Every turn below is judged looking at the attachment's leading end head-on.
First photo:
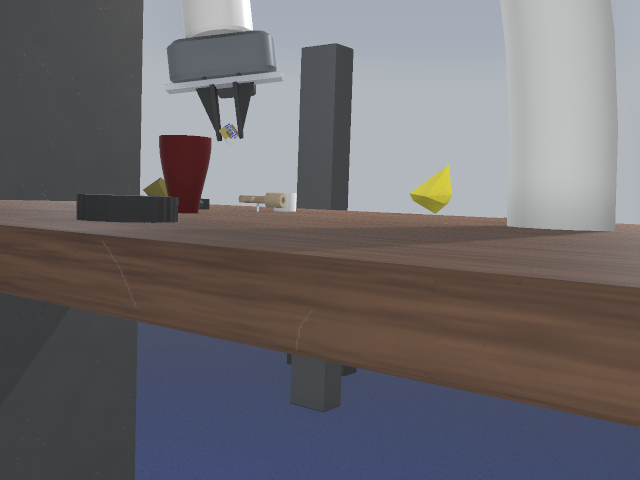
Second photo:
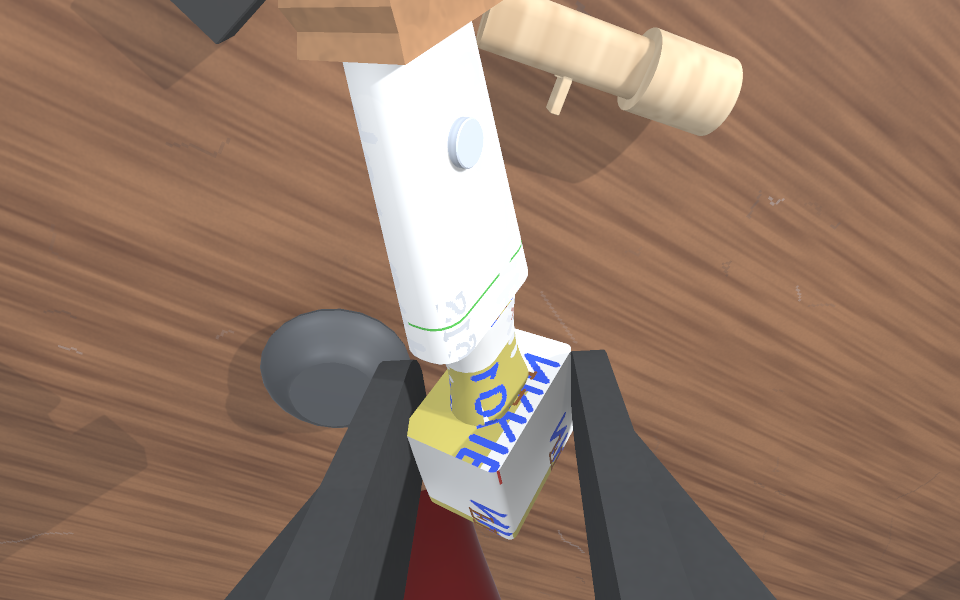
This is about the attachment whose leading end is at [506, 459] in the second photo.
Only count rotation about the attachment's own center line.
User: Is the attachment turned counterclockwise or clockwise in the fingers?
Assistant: Counterclockwise
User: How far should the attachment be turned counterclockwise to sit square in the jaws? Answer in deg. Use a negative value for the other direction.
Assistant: -29
